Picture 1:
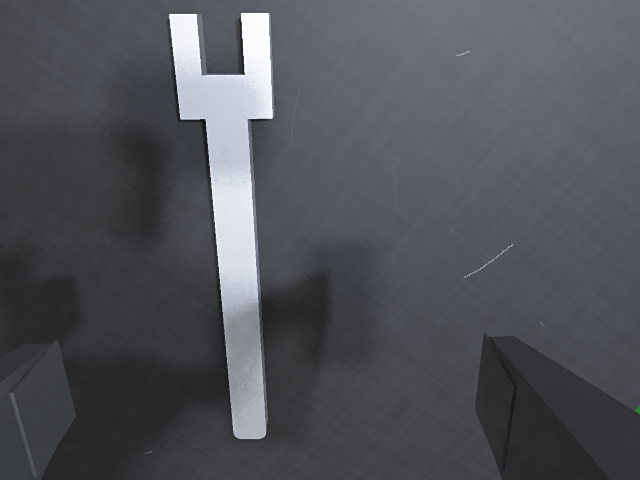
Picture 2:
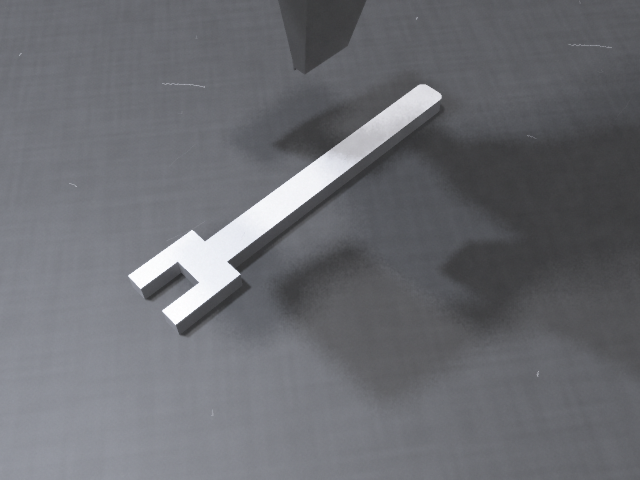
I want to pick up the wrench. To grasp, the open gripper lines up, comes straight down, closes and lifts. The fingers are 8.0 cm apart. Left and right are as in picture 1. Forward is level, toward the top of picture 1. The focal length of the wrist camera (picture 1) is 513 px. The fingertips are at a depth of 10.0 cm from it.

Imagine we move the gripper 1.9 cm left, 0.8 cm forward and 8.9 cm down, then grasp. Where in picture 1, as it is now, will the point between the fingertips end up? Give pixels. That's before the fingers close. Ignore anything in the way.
(238, 201)

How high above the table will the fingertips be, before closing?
0.5 cm

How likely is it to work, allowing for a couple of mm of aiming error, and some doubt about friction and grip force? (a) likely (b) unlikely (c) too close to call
a
